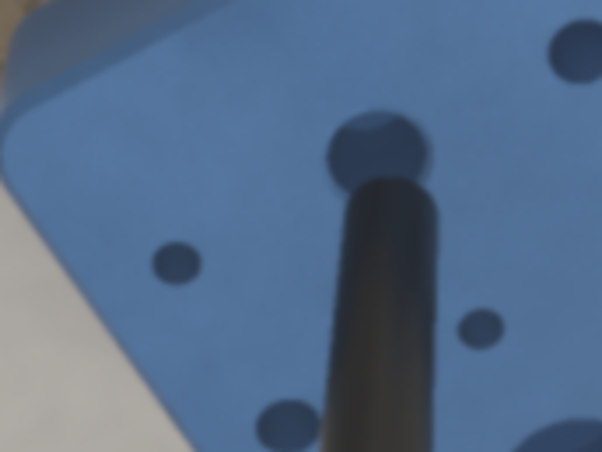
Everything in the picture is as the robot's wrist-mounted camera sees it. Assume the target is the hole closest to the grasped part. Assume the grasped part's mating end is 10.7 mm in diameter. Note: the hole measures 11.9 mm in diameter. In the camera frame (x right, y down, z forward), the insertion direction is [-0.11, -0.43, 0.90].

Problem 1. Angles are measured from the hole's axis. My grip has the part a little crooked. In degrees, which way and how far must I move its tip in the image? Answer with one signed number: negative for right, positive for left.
8°
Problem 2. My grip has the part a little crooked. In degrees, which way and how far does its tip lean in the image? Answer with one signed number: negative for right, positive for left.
-8°
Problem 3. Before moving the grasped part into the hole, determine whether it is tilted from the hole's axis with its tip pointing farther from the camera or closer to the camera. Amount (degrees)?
closer, 3°
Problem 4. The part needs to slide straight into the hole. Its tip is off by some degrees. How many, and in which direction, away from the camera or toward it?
3 degrees, toward the camera.
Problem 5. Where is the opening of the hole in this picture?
(377, 159)
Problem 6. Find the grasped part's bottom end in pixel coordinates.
(391, 217)
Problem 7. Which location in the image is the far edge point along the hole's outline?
(385, 203)
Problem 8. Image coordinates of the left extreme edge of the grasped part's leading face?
(344, 223)
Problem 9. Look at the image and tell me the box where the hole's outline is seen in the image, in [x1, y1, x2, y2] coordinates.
[326, 113, 427, 203]
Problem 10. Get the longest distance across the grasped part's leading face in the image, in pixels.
96 px
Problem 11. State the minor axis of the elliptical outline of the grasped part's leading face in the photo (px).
81 px
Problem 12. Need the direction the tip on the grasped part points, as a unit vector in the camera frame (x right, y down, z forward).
[0.02, -0.49, 0.87]
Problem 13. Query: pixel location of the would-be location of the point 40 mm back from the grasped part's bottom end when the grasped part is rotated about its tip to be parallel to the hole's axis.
(430, 418)
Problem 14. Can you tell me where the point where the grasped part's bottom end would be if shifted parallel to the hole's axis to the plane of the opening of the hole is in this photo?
(379, 158)
